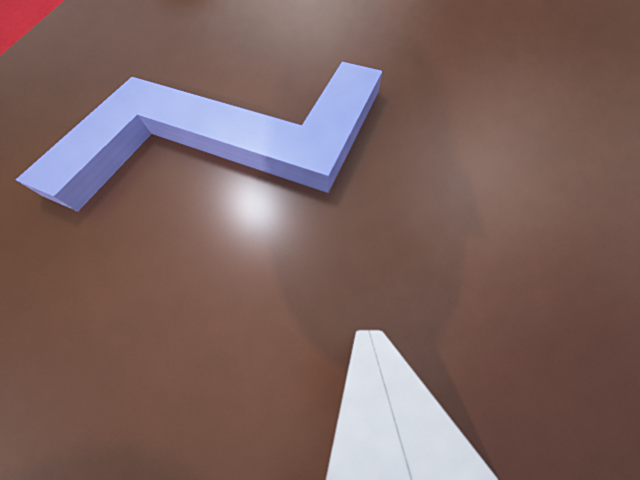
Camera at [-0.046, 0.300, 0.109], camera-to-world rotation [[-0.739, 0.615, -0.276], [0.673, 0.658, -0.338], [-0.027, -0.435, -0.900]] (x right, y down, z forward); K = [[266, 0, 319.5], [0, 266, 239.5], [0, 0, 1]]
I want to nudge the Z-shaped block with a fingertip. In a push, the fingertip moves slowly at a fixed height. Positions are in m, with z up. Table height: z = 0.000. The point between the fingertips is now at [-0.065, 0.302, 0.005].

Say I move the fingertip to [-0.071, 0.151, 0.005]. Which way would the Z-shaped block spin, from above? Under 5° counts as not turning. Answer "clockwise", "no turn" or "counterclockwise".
clockwise

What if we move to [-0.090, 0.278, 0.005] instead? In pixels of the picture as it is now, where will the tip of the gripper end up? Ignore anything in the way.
[368, 248]

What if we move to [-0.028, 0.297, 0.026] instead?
[270, 409]
